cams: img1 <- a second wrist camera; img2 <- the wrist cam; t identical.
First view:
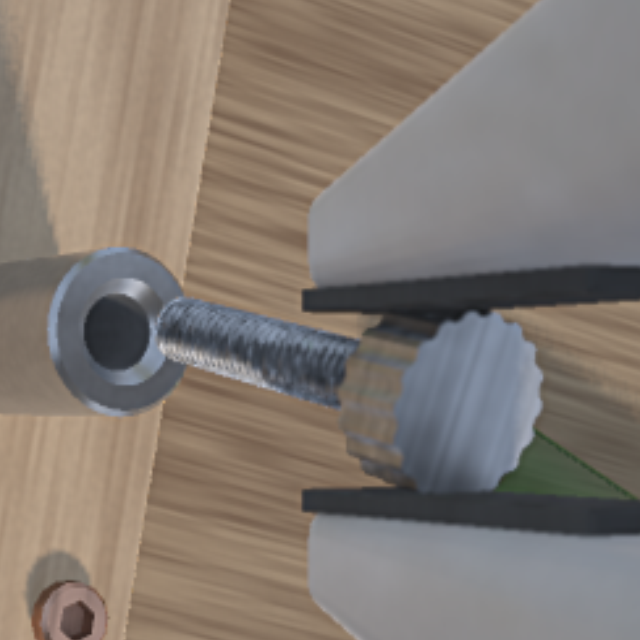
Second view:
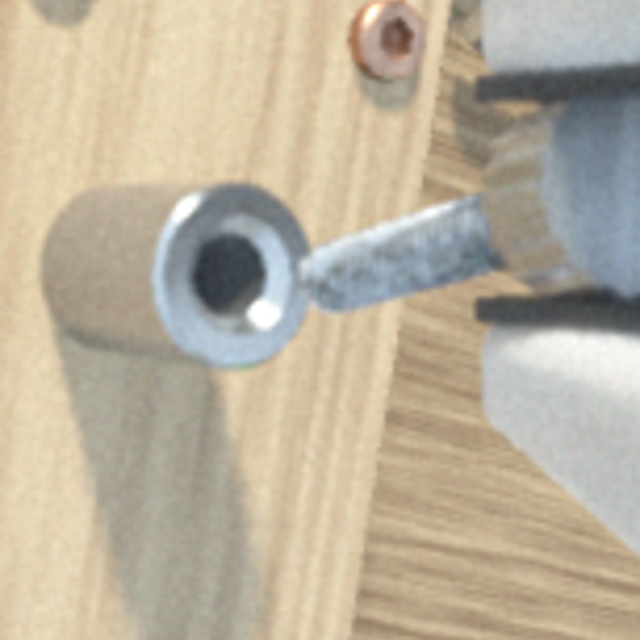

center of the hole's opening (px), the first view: [125, 331]
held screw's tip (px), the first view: [179, 328]
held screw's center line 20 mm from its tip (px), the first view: [415, 393]
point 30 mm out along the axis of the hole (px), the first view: [465, 309]
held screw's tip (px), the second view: [329, 279]
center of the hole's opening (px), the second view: [239, 276]
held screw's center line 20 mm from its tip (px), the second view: [571, 207]
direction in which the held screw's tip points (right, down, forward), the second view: [-0.38, 0.20, 0.90]
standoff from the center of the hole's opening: 7.5 mm
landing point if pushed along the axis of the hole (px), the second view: [254, 274]
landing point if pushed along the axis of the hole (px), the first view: [111, 332]
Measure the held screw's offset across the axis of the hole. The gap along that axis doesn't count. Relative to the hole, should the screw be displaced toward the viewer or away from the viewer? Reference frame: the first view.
Away from the viewer
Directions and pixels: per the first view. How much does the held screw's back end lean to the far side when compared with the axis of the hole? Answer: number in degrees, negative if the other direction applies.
1
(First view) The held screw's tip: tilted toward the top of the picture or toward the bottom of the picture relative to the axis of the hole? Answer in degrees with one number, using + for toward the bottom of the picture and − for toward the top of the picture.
-12
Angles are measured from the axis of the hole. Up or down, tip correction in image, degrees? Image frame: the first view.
Down 12°
